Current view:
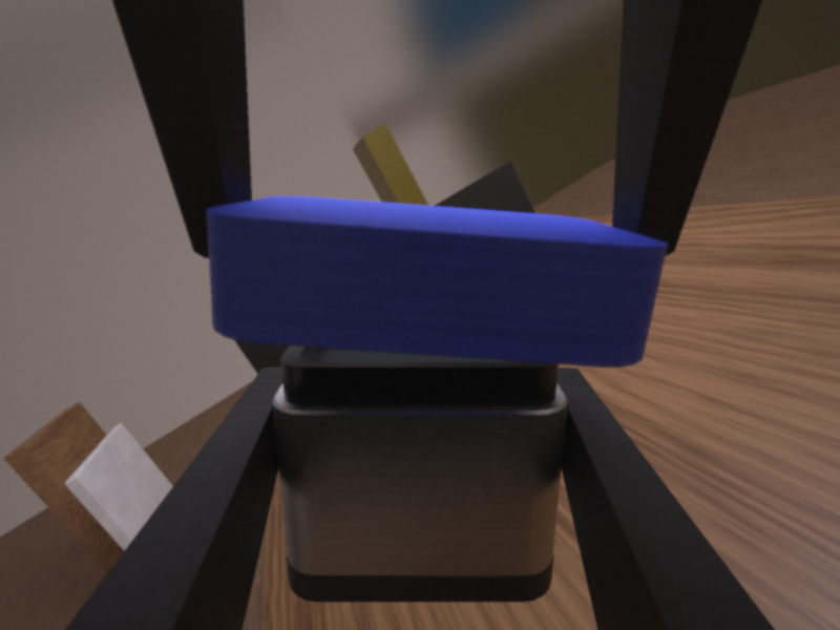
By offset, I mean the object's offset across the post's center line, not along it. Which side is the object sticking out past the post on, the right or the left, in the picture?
right
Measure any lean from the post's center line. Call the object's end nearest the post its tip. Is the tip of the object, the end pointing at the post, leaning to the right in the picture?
No
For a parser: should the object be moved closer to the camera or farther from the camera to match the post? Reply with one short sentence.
It should be moved farther from the camera.
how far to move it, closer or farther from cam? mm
farther, 27.0 mm
